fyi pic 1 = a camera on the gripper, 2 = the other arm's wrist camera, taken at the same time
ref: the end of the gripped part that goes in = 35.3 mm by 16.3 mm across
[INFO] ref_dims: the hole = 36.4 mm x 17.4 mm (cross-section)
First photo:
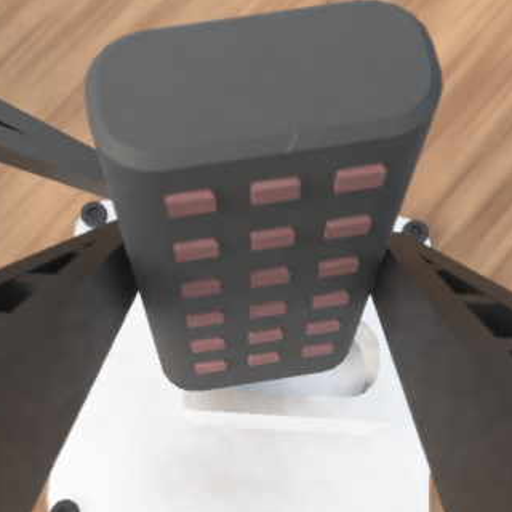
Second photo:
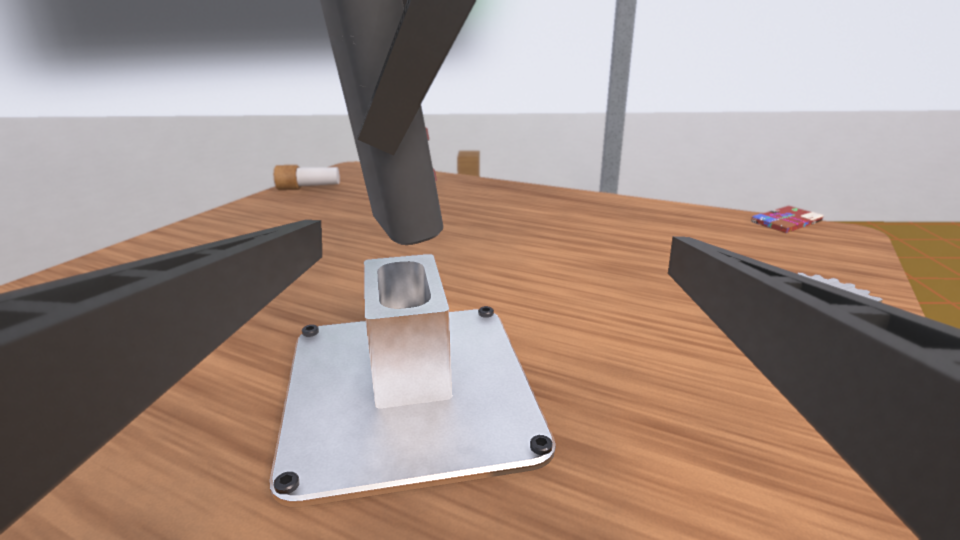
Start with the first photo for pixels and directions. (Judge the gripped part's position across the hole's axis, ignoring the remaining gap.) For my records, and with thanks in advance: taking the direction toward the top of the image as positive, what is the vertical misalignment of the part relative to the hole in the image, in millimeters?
-2 mm
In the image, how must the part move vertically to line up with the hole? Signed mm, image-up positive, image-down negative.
+2 mm
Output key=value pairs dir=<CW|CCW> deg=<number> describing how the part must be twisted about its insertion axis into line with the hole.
dir=CW deg=12
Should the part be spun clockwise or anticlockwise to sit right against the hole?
clockwise
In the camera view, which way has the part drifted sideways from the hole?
To the left
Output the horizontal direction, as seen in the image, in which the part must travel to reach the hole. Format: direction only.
right
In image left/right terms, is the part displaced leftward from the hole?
Yes
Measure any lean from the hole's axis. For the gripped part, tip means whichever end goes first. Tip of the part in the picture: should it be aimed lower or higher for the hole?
higher
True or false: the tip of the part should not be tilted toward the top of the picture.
False
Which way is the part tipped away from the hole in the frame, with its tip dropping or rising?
dropping
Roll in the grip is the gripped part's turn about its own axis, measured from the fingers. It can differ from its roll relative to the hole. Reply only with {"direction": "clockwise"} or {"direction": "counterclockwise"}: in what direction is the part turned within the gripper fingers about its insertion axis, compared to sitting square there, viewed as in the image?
{"direction": "counterclockwise"}
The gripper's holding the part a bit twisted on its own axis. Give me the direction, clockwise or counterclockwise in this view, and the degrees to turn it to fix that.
Clockwise, 12°
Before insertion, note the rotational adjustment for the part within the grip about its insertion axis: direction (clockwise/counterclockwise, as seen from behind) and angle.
Clockwise, 12°
